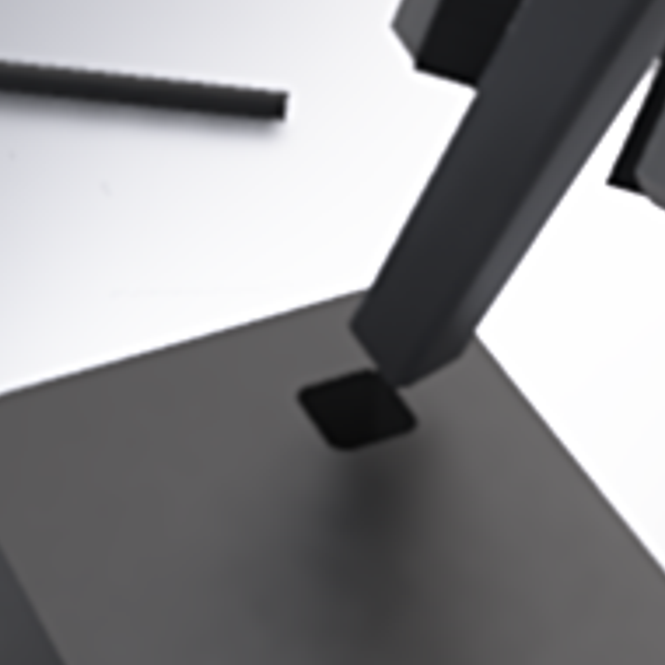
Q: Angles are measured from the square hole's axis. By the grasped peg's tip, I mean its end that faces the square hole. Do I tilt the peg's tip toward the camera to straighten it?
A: Yes.
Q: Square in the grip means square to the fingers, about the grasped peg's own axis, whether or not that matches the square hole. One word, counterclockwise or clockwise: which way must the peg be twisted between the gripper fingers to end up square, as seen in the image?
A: clockwise
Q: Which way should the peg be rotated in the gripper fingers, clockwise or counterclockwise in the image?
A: Clockwise
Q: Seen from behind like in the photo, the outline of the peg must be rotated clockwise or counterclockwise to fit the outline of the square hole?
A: clockwise
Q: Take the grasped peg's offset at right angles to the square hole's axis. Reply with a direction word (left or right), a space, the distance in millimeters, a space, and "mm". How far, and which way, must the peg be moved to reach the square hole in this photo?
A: left 4 mm
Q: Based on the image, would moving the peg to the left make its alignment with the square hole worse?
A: No
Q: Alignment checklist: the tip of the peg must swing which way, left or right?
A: right
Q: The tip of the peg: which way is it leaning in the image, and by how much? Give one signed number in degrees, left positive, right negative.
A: 11.2°
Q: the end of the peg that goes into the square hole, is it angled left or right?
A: left
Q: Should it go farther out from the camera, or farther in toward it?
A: Farther in toward the camera, 3 mm.
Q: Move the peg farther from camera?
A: No
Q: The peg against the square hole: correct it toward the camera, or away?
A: toward the camera
